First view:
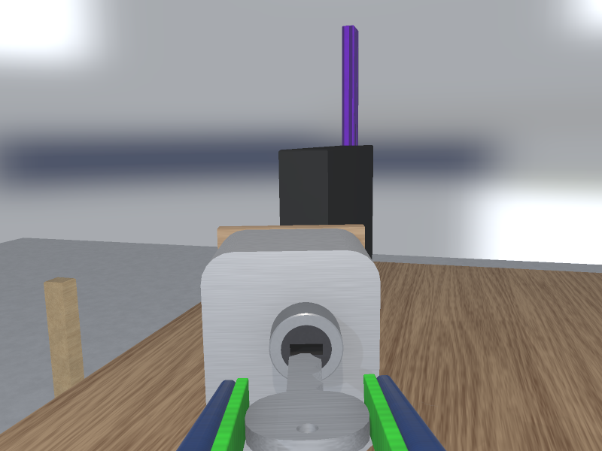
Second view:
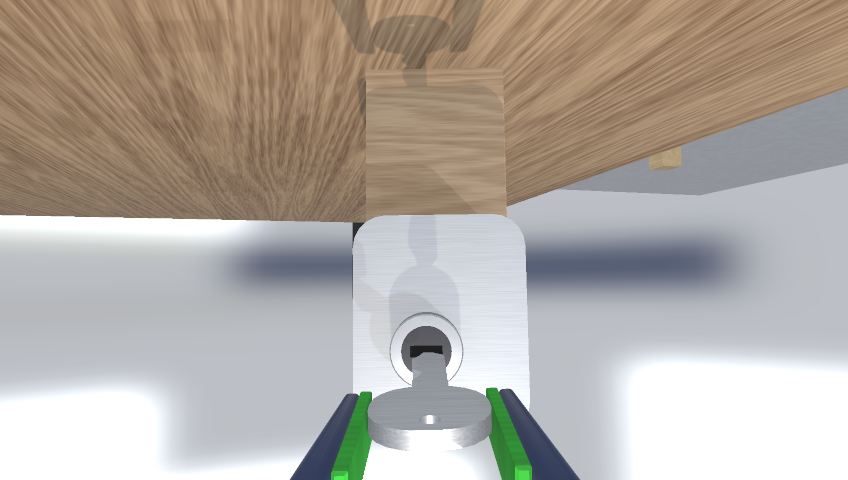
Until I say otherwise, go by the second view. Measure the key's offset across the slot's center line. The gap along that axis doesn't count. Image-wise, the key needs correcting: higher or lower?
Higher

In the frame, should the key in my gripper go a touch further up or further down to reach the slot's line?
up

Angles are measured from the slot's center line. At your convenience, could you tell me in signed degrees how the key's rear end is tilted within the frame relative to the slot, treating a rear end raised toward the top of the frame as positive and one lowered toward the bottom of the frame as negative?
-7°
